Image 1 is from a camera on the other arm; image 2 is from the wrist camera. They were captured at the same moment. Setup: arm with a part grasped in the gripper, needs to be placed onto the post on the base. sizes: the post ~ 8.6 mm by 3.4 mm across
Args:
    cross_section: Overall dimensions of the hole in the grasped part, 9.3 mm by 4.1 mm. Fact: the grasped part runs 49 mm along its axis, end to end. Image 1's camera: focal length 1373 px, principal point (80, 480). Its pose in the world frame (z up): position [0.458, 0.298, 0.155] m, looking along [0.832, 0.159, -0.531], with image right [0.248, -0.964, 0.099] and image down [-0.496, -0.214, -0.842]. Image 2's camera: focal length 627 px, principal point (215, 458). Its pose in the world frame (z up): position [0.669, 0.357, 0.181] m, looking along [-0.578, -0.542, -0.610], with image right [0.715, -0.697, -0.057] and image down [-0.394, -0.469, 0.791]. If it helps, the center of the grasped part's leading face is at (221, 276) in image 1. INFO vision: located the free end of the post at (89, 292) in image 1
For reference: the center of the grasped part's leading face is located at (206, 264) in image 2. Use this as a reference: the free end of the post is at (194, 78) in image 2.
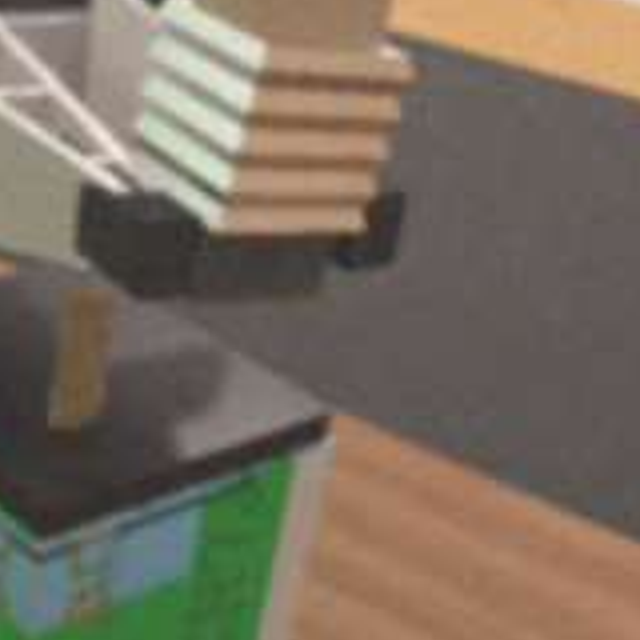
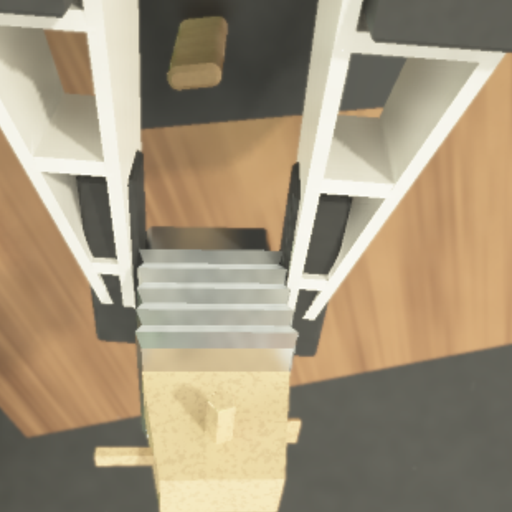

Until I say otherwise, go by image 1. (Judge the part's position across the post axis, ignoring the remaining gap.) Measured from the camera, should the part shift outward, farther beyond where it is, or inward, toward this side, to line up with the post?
Outward
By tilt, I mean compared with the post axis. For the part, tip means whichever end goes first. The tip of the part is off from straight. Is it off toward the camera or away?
toward
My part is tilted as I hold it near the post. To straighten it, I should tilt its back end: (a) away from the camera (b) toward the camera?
b
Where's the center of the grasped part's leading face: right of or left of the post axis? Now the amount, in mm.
Right, 17 mm
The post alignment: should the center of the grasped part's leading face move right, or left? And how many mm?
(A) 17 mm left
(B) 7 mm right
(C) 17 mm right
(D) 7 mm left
A
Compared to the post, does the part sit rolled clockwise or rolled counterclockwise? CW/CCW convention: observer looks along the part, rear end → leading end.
Clockwise
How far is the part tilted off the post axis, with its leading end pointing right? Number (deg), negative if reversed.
-6
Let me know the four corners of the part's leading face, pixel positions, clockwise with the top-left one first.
(122, 252), (251, 251), (320, 300), (186, 305)
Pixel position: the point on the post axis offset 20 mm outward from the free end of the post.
(104, 156)
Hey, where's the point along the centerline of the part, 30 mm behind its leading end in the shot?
(286, 35)
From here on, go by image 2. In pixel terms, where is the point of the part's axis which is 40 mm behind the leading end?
(217, 444)
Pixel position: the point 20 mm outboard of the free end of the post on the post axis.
(182, 139)
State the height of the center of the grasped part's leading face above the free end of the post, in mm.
13 mm
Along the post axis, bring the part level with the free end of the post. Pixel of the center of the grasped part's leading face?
(211, 223)
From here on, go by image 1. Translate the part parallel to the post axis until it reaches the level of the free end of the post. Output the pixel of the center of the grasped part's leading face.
(206, 367)
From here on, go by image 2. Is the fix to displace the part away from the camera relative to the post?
No
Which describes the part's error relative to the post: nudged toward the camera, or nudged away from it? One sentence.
It's nudged away from the camera.
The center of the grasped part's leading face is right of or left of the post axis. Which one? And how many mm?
Right, 6 mm
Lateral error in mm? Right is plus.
6 mm
